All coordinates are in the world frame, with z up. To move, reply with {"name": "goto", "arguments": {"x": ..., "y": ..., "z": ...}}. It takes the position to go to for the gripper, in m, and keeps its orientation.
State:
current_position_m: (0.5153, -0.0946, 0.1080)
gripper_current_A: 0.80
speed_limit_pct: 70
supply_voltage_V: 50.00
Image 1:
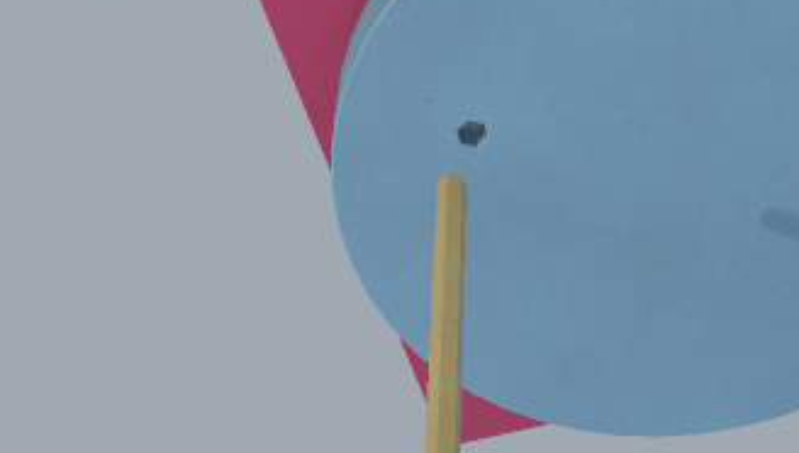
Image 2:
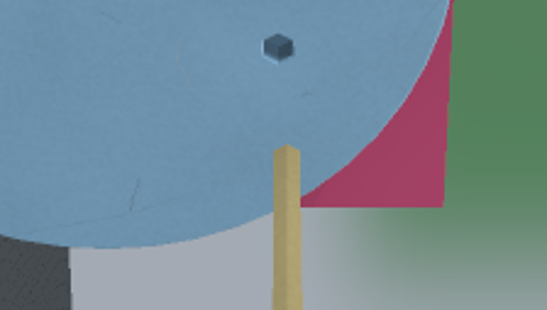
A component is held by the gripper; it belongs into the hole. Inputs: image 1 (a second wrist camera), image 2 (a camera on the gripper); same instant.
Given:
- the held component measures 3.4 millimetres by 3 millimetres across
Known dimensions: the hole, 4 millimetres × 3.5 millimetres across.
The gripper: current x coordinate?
0.5153 m
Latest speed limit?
70%
